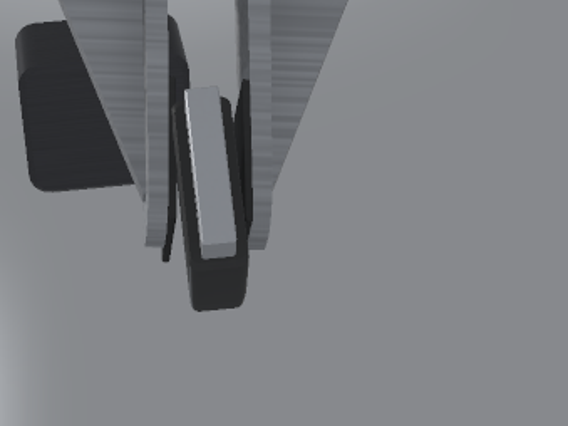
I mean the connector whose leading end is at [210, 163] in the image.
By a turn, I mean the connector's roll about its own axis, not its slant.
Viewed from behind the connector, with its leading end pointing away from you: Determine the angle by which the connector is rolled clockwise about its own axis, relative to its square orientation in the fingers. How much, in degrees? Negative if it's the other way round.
6
